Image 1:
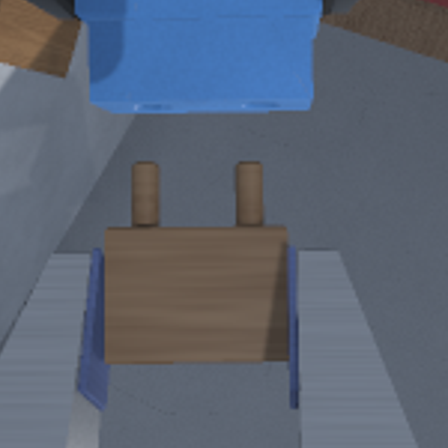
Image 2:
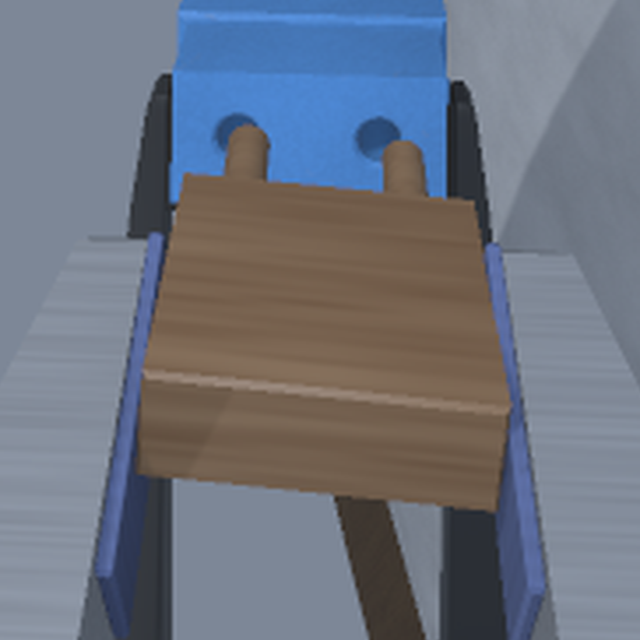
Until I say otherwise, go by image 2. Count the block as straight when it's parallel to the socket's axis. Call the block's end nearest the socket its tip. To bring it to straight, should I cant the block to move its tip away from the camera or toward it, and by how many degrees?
Tip away from the camera, 7°

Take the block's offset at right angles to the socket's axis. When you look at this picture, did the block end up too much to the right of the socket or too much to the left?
right

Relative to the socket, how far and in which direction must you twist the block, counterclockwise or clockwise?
Twist it 4° counterclockwise.

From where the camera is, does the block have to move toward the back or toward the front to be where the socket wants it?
back

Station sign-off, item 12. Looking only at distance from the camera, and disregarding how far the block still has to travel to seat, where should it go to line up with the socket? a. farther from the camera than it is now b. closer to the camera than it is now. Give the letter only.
a

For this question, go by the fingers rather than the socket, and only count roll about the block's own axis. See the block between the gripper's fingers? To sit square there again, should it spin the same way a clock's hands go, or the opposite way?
It should spin the opposite way to a clock's hands, by 4°.
